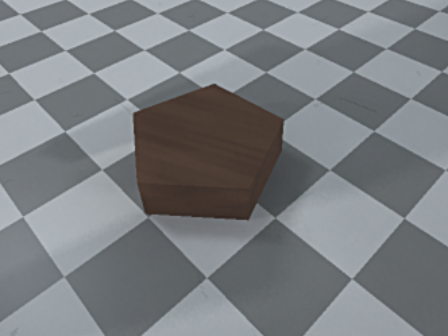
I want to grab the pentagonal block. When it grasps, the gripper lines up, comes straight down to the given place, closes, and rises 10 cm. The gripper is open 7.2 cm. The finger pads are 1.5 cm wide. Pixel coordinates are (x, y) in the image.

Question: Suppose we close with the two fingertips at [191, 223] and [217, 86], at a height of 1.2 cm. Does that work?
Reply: Yes
